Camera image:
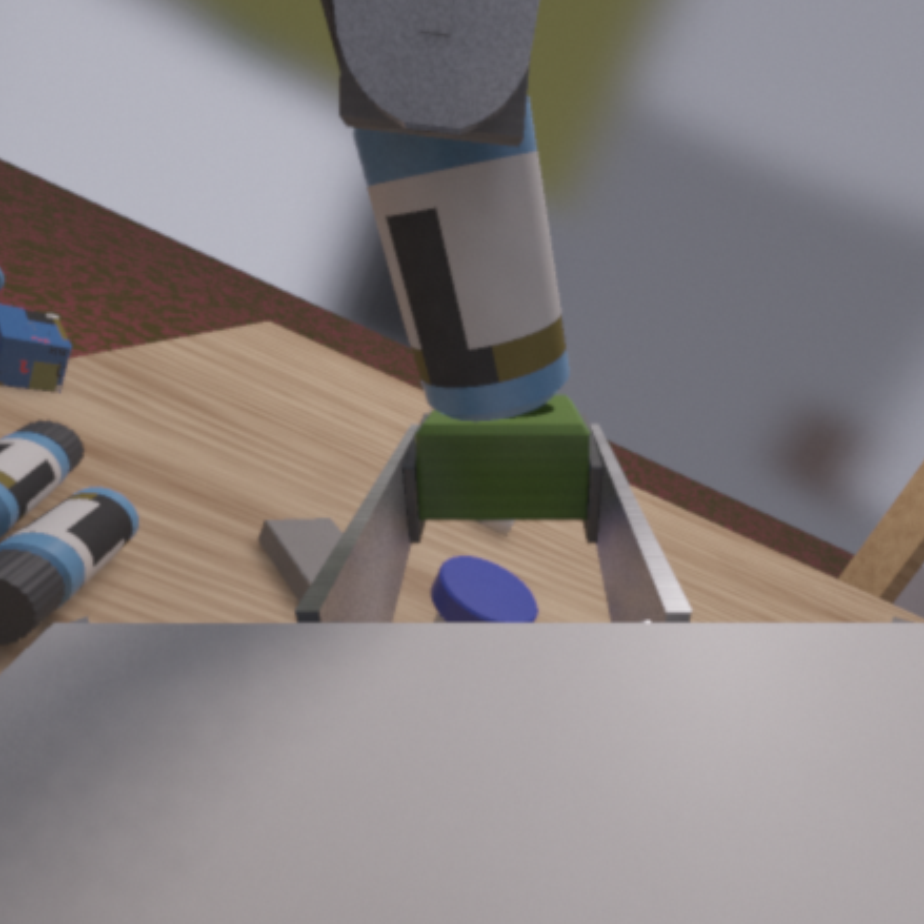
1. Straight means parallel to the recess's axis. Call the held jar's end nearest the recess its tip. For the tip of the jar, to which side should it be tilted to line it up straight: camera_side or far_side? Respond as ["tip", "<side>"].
["tip", "camera_side"]
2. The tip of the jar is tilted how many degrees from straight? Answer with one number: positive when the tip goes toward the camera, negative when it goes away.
-12°
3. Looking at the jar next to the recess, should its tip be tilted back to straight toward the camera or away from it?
Its tip should be tilted back toward the camera.
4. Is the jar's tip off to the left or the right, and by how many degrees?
The right, 11°
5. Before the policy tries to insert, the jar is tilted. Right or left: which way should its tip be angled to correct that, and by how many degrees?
Left, 11 degrees
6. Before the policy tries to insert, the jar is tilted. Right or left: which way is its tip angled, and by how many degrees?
Right, 11 degrees
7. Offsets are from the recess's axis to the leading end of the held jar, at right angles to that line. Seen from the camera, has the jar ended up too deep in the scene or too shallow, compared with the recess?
Too shallow
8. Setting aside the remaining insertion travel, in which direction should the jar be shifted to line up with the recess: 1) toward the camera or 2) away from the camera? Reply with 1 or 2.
2
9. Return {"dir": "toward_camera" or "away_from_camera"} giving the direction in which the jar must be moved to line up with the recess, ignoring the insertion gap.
{"dir": "away_from_camera"}
